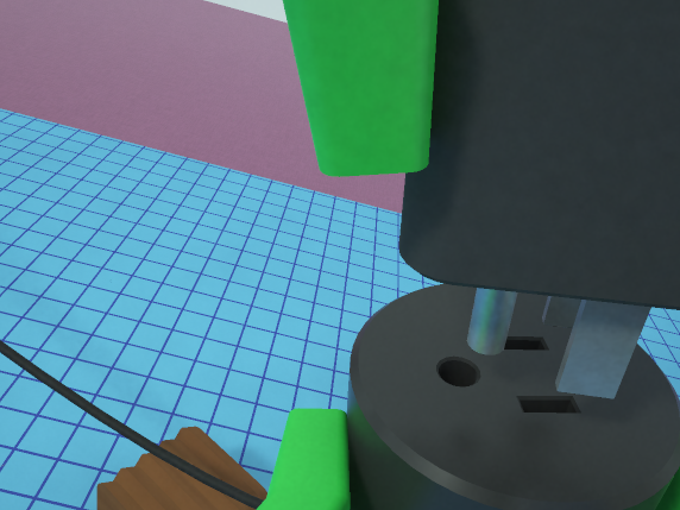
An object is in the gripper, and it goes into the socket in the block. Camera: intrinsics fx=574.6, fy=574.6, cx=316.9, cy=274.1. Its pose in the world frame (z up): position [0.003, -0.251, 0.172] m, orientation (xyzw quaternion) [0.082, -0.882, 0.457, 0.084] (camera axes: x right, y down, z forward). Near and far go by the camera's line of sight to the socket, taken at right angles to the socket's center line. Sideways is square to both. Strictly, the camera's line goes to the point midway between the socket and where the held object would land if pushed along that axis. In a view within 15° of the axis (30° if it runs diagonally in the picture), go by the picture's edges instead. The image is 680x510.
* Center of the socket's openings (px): (498, 371)
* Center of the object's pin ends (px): (532, 351)
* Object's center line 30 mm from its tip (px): (595, 123)
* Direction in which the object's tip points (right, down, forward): [0.00, 0.83, 0.56]
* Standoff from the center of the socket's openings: 9 mm
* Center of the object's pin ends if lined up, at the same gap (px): (511, 323)
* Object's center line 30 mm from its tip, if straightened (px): (599, 123)
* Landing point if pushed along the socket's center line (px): (517, 401)

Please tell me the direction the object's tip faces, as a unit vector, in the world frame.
[-0.22, 0.01, -0.97]

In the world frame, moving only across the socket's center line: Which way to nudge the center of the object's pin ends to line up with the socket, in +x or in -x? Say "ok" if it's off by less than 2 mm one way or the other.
ok

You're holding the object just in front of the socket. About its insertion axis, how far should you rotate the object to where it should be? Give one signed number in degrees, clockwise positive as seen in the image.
-11.5°

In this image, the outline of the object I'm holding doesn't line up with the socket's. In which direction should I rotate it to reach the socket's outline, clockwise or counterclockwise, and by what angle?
Counterclockwise, 11.5°.

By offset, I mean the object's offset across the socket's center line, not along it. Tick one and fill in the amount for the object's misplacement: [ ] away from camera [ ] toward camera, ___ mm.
Toward camera, 5 mm

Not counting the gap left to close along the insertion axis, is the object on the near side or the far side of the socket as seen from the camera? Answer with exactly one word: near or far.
near

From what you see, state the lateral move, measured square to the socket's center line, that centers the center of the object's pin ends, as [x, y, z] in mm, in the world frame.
[1.4, -5.7, -0.4]

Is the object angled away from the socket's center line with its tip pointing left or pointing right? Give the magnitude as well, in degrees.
Right, 0.6 degrees

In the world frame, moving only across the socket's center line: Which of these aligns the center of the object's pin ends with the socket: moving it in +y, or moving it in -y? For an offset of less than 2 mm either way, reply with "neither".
-y
